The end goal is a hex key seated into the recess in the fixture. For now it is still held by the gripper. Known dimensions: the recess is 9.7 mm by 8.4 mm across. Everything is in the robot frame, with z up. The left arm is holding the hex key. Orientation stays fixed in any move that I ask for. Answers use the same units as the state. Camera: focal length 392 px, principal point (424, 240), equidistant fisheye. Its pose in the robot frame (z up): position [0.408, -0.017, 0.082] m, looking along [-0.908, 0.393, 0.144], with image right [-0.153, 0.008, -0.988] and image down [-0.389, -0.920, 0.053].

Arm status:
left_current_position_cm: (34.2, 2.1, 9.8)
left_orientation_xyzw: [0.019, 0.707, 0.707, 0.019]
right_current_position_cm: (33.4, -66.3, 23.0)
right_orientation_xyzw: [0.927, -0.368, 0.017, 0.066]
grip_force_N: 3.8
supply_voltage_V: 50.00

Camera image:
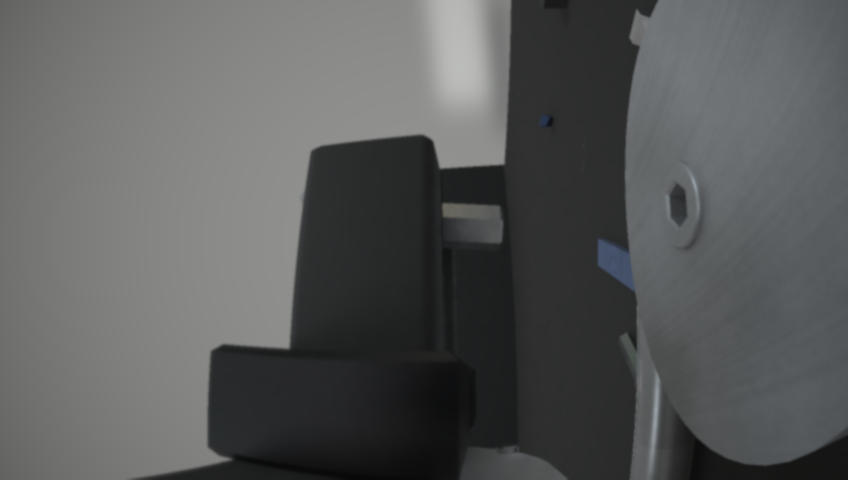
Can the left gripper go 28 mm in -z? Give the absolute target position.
(34.2, 2.1, 7.0)
